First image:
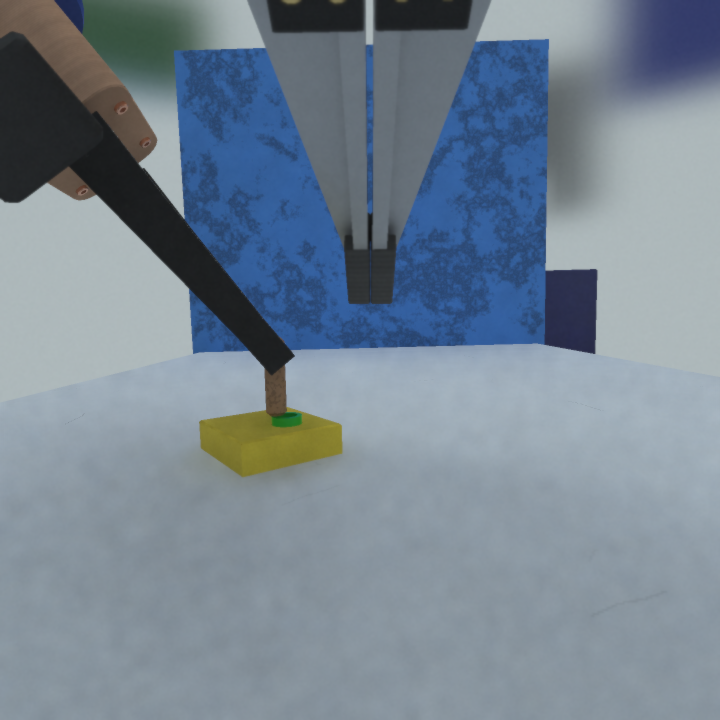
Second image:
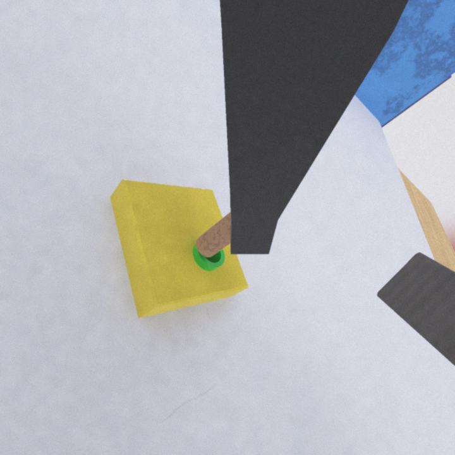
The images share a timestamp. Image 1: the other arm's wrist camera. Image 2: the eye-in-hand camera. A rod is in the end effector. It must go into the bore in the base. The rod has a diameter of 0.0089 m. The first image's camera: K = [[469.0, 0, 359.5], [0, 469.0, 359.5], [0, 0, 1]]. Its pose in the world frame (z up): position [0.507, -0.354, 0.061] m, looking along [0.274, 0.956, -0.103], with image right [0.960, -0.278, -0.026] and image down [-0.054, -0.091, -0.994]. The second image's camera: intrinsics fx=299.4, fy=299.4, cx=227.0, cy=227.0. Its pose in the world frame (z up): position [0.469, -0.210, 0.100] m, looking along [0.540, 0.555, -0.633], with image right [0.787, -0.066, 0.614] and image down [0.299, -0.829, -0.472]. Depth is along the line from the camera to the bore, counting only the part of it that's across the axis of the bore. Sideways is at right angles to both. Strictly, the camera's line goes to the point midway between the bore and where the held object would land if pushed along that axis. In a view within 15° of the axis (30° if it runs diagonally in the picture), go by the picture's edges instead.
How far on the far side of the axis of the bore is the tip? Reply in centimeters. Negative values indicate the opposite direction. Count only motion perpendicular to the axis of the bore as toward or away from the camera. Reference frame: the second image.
-0.30
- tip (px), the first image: (276, 414)
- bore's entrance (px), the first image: (286, 415)
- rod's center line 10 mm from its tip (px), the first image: (275, 392)
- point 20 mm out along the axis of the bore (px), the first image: (284, 369)
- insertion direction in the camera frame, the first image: [0.03, 0.99, 0.10]
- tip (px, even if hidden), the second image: (203, 248)
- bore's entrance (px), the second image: (211, 252)
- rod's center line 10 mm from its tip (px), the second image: (218, 236)
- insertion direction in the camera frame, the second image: [-0.61, 0.47, 0.63]
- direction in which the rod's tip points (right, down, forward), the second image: [-0.62, 0.47, 0.63]
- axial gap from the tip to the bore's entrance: 0.05 cm
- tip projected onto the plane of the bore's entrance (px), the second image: (202, 248)
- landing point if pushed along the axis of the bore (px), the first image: (276, 415)
